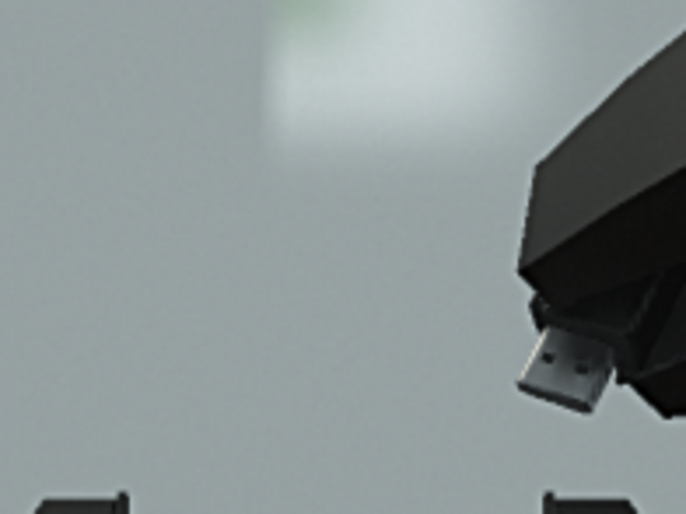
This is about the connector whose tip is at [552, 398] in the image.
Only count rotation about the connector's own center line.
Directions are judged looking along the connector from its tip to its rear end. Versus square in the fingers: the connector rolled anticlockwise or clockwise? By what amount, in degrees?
30° clockwise
